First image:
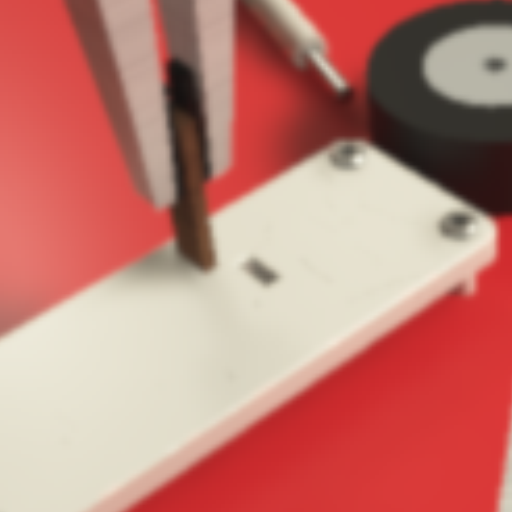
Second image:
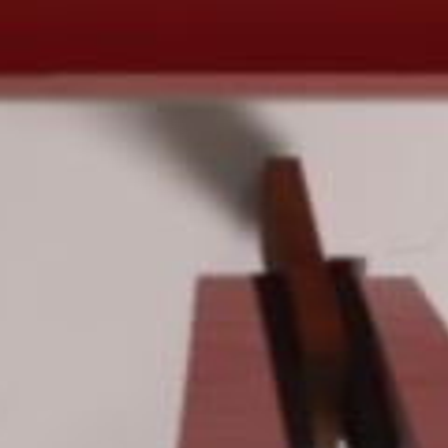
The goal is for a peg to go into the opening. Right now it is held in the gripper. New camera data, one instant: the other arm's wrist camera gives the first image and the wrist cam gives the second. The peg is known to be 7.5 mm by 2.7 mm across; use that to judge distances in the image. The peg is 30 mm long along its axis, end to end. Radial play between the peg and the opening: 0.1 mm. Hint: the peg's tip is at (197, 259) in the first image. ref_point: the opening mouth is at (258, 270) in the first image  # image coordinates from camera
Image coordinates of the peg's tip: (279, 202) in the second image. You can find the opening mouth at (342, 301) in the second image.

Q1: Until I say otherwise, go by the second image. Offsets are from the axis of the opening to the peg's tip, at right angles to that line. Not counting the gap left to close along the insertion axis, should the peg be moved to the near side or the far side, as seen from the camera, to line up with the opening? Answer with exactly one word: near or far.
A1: far
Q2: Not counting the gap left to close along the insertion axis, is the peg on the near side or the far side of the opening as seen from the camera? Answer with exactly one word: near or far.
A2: near
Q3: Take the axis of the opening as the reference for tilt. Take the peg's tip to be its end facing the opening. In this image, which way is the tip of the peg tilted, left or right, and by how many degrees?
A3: Right, 2 degrees
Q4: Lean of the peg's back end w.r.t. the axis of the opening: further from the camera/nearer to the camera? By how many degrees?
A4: further, 2°
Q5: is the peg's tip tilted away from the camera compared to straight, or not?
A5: no
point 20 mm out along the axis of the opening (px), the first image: (243, 172)
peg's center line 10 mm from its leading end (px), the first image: (189, 212)
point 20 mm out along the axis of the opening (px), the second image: (382, 427)
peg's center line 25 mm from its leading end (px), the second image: (314, 367)
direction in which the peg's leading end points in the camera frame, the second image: [0.03, -0.51, 0.86]
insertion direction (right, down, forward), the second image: [0.01, -0.47, 0.88]
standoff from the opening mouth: 0.7 mm
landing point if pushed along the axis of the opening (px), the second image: (278, 199)
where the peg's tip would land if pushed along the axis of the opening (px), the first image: (197, 262)
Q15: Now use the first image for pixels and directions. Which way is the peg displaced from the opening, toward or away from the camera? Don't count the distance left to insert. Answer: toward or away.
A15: away
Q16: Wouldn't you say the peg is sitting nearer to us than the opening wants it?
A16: No
